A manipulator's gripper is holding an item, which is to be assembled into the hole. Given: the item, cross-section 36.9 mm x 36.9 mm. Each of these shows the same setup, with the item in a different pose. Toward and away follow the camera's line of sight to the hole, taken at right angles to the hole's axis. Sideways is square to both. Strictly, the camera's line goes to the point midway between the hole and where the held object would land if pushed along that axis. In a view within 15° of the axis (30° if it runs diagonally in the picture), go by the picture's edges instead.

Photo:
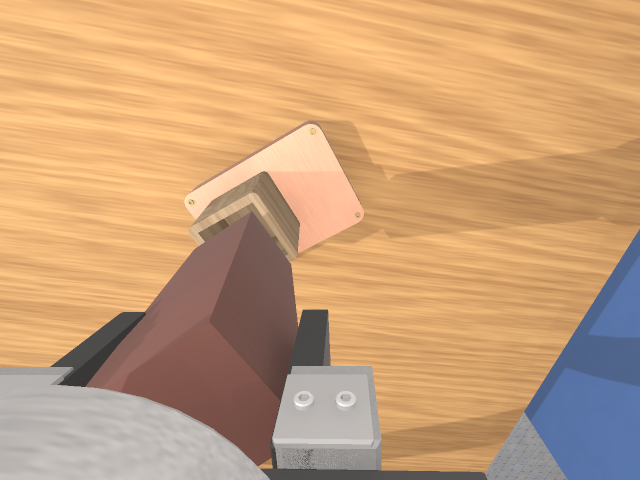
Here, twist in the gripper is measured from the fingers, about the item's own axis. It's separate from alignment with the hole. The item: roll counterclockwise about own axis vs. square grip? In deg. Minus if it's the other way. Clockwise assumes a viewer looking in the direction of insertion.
29.8
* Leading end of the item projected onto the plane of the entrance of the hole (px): (248, 244)
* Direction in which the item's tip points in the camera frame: [-0.14, -0.29, 0.95]
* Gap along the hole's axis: 14.8 mm

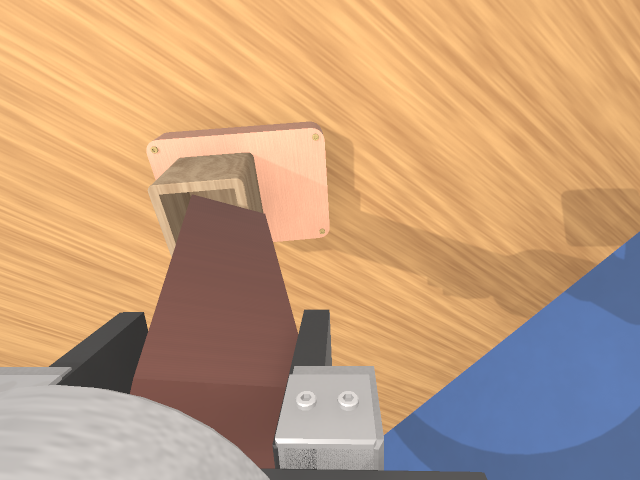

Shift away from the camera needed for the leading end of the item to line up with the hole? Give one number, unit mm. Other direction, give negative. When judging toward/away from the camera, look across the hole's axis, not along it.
-0.2

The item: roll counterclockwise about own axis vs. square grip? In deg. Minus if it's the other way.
-24.8
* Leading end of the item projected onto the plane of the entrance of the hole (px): (222, 231)
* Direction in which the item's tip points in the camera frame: [-0.26, -0.43, 0.87]
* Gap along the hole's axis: 5.2 mm

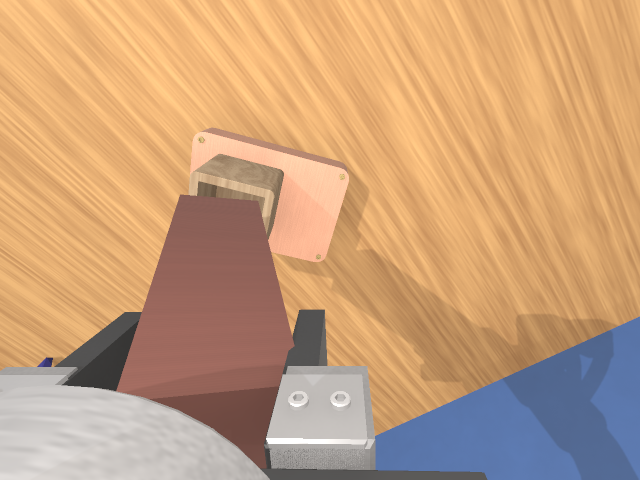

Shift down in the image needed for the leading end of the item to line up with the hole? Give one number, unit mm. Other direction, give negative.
2.8

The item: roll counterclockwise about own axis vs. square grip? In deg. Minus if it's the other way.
-14.2
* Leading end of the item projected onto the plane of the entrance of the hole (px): (230, 214)
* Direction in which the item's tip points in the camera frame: [-0.26, -0.47, 0.84]
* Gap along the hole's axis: 22.6 mm

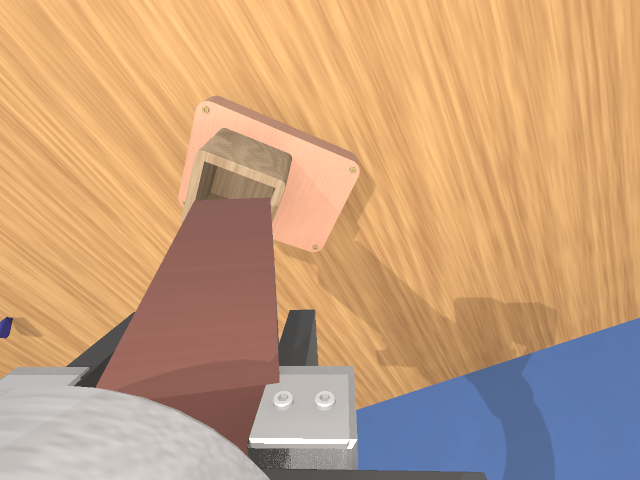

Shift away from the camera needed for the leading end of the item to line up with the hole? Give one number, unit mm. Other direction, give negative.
-6.4

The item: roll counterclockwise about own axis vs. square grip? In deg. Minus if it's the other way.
-4.0
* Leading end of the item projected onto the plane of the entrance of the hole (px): (241, 220)
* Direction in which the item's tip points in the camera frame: [-0.16, -0.46, 0.87]
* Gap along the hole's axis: 12.2 mm

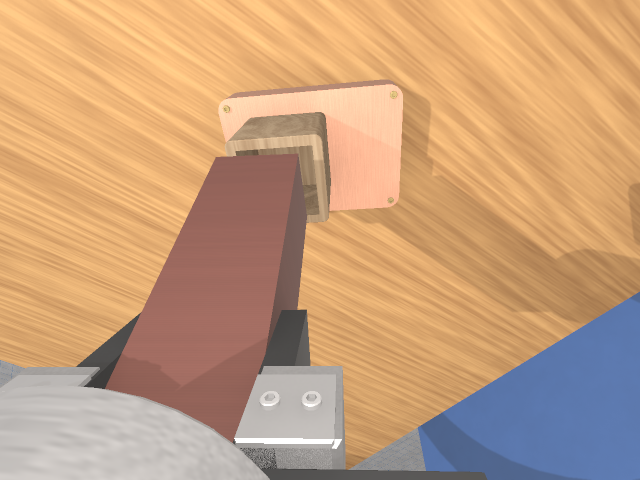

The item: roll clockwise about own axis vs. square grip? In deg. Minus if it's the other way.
-0.1
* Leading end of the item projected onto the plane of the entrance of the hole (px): (269, 180)
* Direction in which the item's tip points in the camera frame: [0.03, -0.72, 0.69]
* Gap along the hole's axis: 10.7 mm

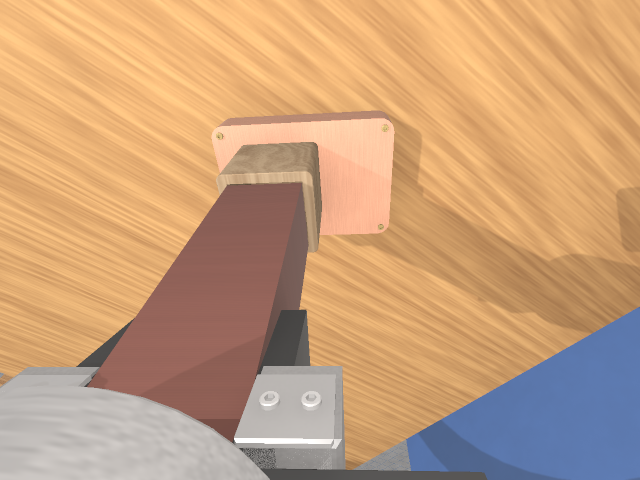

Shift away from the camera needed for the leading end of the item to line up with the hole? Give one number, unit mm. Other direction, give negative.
0.0

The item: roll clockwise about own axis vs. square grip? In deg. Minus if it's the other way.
0.0
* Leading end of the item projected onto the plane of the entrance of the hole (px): (270, 216)
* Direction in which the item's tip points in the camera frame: [0.04, -0.56, 0.83]
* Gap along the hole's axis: 0.8 mm

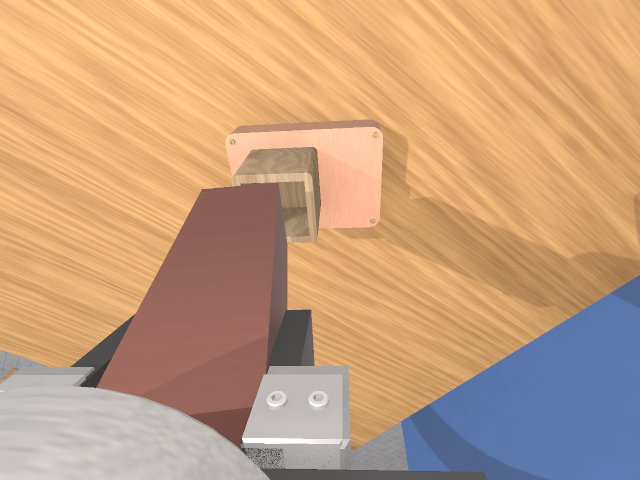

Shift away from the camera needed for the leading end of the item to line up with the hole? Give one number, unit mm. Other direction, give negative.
6.5

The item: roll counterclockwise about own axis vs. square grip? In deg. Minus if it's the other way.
0.0
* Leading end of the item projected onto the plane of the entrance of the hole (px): (259, 193)
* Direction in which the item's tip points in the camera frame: [-0.09, -0.55, 0.83]
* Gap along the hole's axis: 29.7 mm

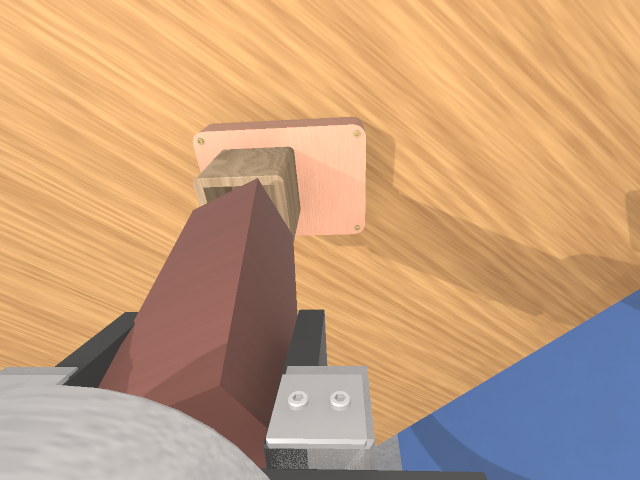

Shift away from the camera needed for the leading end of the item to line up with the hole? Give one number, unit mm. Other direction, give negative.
2.7

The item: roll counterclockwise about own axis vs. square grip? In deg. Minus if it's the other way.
21.5
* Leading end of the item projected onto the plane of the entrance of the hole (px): (249, 215)
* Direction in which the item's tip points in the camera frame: [-0.11, -0.52, 0.85]
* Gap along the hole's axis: 9.0 mm
